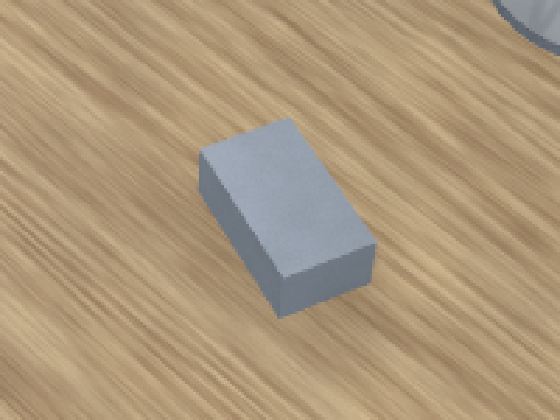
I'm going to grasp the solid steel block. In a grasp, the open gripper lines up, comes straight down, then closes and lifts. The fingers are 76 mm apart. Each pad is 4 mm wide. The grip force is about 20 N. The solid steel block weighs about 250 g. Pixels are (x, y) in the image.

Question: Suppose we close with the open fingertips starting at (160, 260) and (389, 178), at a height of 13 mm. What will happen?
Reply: It's held firmly, and lifts cleanly.
